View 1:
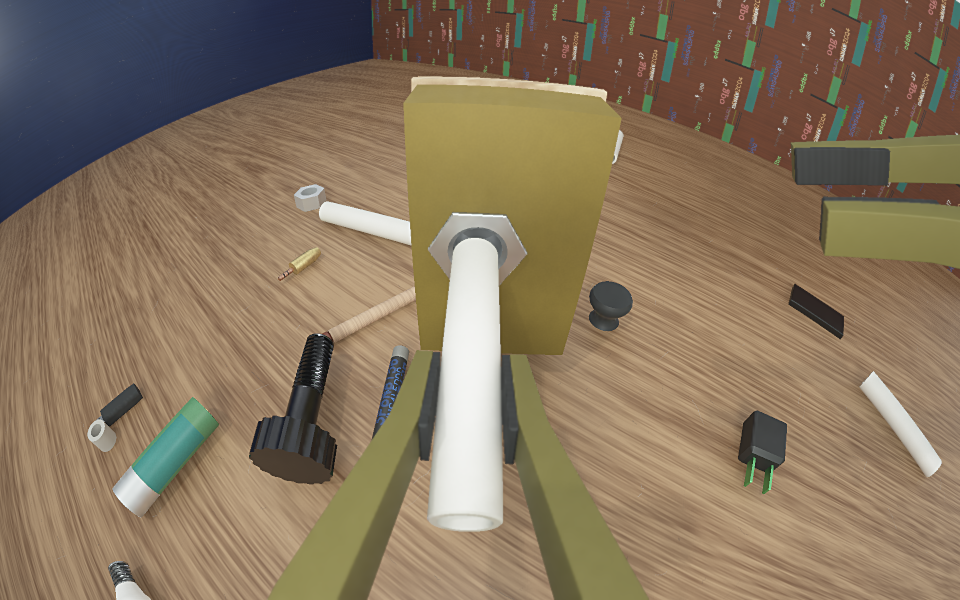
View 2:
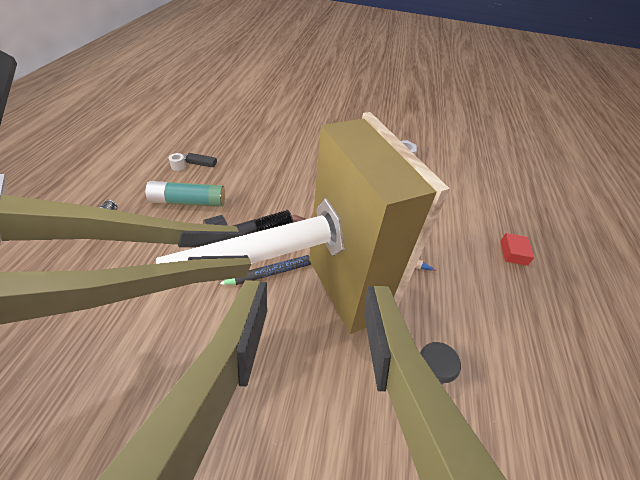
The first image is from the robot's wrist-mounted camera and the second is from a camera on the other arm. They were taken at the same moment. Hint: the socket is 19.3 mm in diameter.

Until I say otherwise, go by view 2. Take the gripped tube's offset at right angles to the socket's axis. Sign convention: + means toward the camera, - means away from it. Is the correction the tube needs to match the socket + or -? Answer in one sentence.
The correction is +.

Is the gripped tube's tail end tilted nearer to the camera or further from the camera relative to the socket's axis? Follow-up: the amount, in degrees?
0.0°
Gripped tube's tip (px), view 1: (475, 256)
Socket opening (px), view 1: (477, 252)
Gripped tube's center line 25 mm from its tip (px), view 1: (473, 301)
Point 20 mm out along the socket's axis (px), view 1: (476, 286)
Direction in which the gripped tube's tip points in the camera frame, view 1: [0.02, -0.68, 0.73]
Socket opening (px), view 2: (328, 228)
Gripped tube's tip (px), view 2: (324, 228)
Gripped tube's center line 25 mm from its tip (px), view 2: (287, 238)
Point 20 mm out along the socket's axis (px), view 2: (299, 236)
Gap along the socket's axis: 2.1 mm
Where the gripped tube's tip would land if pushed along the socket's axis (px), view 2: (327, 227)
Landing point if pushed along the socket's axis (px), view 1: (475, 253)
